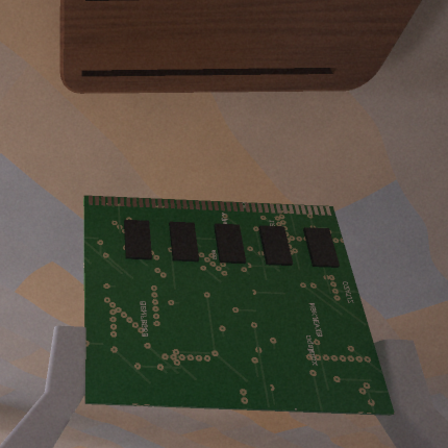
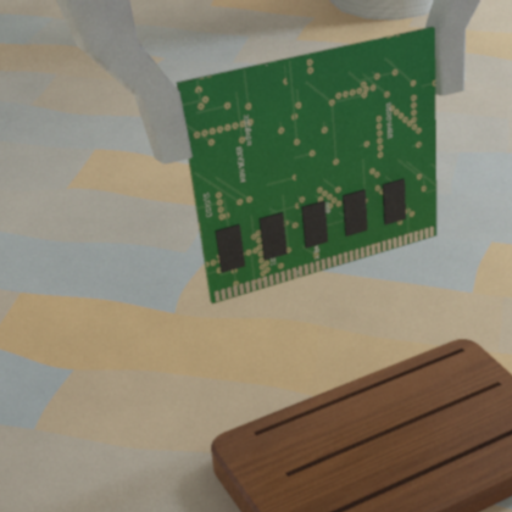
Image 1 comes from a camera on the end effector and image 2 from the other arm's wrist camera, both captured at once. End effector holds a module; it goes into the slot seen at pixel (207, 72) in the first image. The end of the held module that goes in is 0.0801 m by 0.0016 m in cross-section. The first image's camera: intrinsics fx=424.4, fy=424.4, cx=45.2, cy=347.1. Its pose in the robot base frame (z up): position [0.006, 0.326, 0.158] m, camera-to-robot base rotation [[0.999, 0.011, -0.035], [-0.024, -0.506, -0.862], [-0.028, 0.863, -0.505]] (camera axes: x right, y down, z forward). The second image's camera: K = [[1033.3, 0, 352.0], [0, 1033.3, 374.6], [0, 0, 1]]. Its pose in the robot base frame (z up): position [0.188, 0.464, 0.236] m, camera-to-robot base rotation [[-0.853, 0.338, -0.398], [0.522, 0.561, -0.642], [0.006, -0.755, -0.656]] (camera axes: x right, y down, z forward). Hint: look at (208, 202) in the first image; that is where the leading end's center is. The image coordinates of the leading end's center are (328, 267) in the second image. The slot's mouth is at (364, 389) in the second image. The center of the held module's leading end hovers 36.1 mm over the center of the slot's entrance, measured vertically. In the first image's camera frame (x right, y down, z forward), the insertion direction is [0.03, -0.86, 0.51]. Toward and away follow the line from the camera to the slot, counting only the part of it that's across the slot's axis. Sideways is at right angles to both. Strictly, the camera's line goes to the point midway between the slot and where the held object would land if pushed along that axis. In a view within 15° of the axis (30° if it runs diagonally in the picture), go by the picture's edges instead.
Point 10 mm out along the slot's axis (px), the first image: (212, 89)
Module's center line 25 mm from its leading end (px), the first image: (218, 267)
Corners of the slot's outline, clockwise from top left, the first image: (86, 70), (331, 67), (328, 74), (86, 76)
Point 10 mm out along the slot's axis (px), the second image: (364, 366)
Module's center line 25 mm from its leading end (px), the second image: (322, 195)
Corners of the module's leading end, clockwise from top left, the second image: (215, 300), (430, 235), (432, 237), (217, 302)
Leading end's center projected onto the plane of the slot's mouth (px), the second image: (329, 355)
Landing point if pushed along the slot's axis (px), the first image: (191, 133)
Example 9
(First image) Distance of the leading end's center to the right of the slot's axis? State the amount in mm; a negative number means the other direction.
-9.5
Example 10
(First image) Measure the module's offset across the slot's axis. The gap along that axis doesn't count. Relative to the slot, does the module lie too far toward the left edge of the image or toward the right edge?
It lies too far toward the left edge.
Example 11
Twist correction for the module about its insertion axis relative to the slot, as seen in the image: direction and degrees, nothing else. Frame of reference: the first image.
counterclockwise 3°
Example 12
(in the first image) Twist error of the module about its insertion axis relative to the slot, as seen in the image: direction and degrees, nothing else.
clockwise 3°
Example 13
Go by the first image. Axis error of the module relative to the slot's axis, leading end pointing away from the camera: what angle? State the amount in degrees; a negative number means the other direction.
-6
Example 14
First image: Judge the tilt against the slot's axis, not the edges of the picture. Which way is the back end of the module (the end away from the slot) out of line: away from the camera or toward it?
Away from the camera
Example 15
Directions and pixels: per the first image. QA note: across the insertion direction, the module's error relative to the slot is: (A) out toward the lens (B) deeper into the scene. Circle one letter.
B
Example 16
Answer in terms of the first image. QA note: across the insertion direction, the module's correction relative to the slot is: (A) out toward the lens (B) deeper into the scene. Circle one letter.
A
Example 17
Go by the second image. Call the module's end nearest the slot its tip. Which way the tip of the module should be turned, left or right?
It should be turned to the left.
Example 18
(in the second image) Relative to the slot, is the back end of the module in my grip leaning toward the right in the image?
No
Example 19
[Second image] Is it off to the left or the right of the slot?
left
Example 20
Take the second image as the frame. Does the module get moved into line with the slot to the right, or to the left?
right
